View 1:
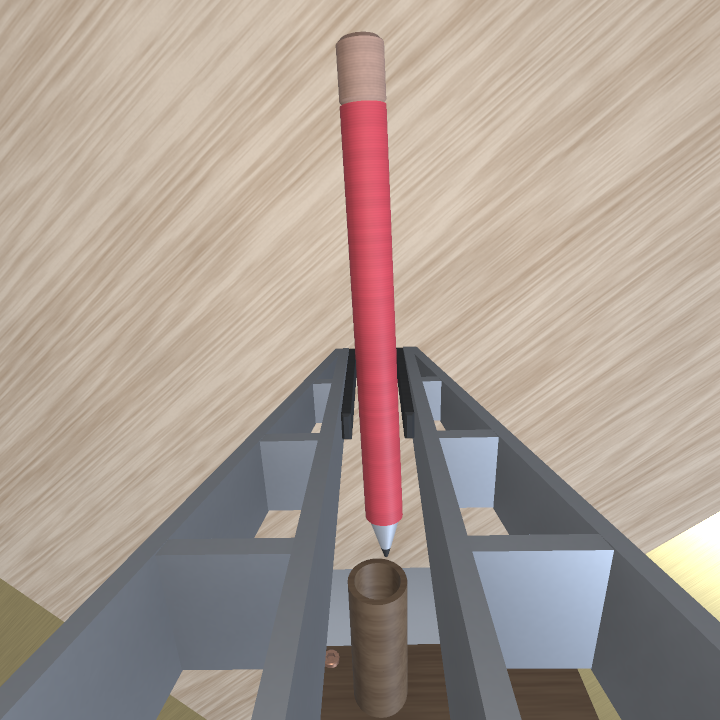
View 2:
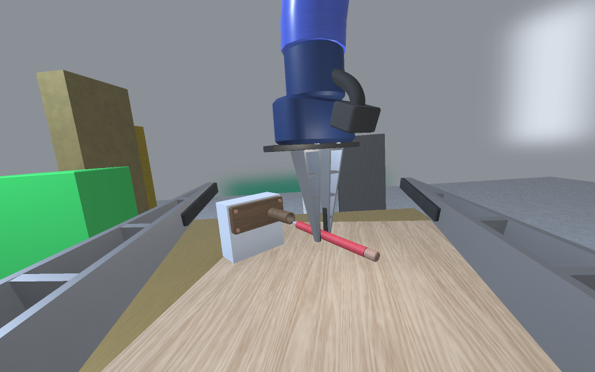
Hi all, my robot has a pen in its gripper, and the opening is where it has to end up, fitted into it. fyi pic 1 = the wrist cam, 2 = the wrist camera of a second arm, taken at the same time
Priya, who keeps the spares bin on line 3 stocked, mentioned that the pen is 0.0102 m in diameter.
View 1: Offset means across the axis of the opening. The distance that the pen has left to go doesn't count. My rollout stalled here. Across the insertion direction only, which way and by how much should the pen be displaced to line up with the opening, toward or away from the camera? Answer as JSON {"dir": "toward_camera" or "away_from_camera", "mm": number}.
{"dir": "toward_camera", "mm": 3.2}
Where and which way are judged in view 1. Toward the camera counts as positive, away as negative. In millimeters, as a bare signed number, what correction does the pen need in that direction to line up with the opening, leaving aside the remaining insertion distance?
3.2
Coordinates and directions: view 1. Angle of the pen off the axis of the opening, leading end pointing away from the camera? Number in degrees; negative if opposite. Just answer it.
-5
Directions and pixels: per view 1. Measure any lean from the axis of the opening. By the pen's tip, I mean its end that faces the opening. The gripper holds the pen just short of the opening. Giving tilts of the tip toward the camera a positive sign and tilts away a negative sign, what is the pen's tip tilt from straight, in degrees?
+5°
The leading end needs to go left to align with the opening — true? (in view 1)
yes
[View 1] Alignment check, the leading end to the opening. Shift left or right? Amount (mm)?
left, 2.6 mm
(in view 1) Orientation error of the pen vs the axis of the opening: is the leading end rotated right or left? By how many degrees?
right, 1 degree
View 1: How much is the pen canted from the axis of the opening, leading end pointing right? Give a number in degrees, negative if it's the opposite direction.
1
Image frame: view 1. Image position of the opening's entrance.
(377, 580)
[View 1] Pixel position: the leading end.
(386, 556)
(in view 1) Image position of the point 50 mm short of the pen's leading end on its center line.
(377, 388)
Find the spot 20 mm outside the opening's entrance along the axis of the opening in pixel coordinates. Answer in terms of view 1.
(375, 522)
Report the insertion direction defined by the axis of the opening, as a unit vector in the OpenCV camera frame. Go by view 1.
[0.03, 0.93, 0.36]
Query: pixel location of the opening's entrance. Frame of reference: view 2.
(290, 218)
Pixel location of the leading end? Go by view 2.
(291, 221)
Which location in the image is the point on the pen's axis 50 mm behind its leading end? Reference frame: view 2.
(318, 232)
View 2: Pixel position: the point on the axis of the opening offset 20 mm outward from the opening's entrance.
(299, 221)
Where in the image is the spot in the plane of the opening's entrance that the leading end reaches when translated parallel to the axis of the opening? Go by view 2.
(289, 221)
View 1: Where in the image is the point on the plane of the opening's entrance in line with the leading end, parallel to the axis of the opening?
(386, 571)
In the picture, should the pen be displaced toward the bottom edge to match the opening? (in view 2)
No
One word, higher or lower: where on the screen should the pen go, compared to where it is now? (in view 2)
higher
